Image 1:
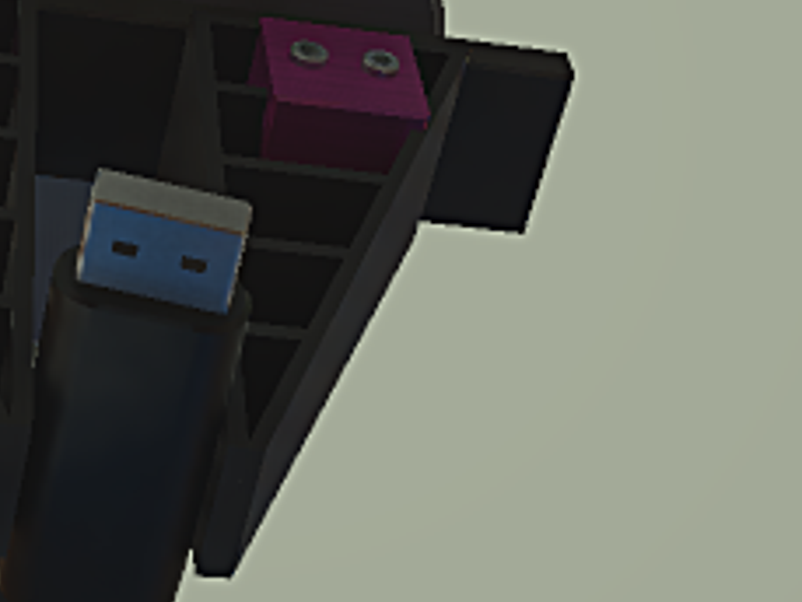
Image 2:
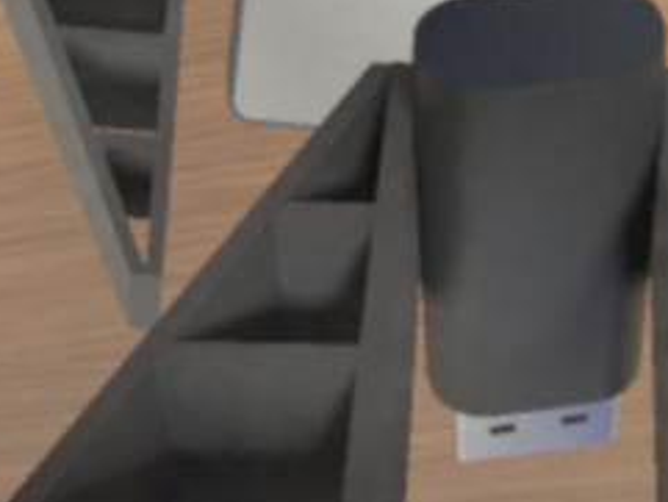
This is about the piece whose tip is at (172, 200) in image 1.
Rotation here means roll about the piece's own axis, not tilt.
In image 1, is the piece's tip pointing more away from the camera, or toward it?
Toward

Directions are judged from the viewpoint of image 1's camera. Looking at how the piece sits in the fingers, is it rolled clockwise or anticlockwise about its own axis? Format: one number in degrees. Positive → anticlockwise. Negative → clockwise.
-11

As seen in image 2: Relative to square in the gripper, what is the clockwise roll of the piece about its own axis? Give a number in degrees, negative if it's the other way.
-11

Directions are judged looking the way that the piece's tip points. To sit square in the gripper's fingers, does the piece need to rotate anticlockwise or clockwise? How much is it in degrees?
Clockwise, 11°

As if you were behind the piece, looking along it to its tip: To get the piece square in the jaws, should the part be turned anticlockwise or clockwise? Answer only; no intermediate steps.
Clockwise
